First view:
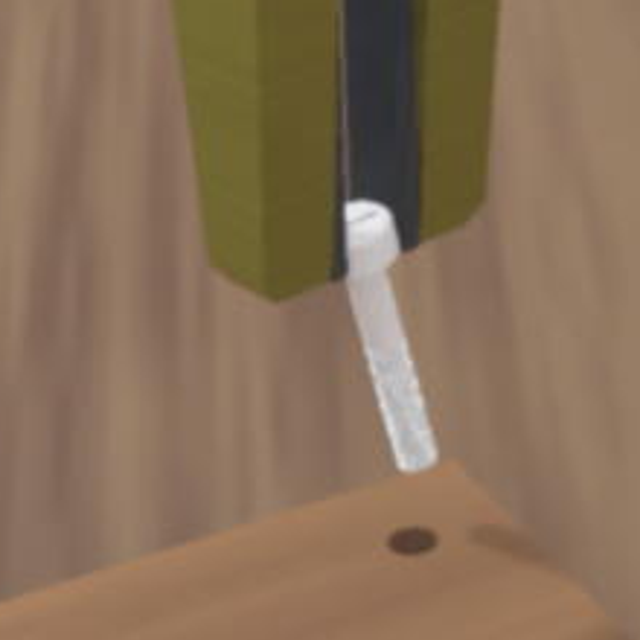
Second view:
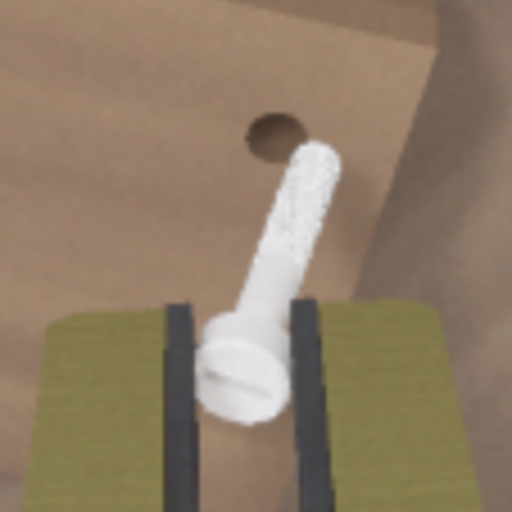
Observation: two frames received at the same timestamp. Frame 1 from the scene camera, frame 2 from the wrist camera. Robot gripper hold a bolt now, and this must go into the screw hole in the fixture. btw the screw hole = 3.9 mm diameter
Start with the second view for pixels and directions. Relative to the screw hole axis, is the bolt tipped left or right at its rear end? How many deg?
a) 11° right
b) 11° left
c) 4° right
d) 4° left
b
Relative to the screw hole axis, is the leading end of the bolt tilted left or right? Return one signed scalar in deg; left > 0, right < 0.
-11
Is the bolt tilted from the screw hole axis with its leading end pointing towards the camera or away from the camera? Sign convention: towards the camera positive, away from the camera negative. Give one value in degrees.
0
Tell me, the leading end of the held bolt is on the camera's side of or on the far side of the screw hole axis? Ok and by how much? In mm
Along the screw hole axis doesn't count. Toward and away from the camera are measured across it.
Camera's side, 2 mm
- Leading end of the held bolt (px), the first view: (417, 460)
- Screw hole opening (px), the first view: (412, 541)
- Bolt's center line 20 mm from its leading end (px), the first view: (357, 244)
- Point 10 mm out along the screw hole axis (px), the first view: (402, 426)
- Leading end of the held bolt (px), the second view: (316, 162)
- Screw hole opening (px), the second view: (276, 138)
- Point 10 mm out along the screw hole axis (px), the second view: (272, 232)
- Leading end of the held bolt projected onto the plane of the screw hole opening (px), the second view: (317, 115)
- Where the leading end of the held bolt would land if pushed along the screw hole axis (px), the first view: (422, 519)
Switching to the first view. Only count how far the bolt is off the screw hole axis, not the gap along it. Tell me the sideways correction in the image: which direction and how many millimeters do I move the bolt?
Left, 1 mm
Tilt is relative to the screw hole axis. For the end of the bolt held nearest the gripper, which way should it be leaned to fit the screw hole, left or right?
right
